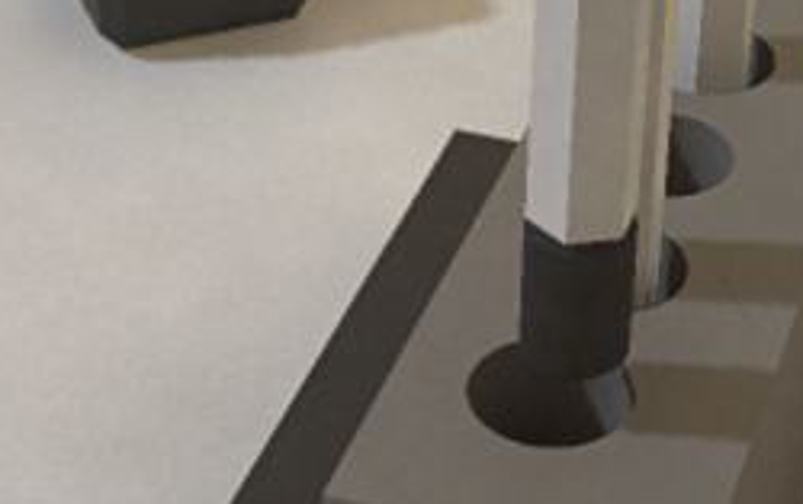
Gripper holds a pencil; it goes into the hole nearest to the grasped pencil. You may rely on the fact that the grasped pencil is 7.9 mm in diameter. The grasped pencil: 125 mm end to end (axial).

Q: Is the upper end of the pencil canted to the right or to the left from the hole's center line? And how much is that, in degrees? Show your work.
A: Bottom at x=573, y=354
20 mm back along its center line: x=587, y=119
If it were straight, that would be at x=586, y=119
The difference has a component of 0.9 px to the right
At about 15.03 px/mm, that's 0.9 / 15.03 = 0.1 mm
Its upper end leans asin(0.1 / 20) = 0° that way
Final answer: 0°

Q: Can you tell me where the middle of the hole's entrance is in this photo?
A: x=550, y=391

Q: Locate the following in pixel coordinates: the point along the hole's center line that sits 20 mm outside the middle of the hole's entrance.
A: x=561, y=160

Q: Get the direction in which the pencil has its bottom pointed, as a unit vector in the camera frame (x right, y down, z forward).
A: [-0.04, 0.86, 0.51]

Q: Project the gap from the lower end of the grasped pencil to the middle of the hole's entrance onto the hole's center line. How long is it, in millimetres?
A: 3.4 mm

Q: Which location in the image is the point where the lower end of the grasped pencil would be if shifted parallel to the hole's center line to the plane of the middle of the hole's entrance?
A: x=571, y=391

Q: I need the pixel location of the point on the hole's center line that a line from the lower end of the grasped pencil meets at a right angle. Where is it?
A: x=552, y=354
